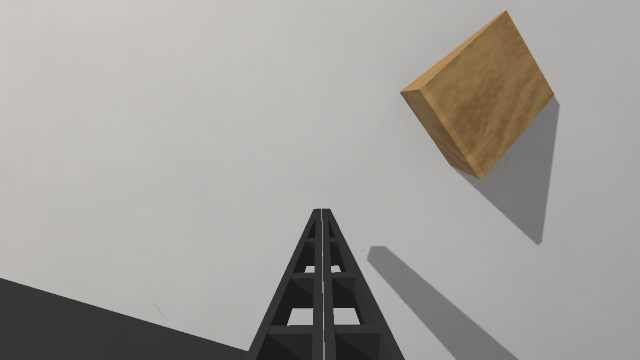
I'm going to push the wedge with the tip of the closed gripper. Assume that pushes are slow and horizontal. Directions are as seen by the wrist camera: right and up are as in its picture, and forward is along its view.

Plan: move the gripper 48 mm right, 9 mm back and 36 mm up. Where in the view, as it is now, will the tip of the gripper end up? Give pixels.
(455, 122)

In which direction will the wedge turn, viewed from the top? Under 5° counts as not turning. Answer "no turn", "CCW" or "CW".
no turn
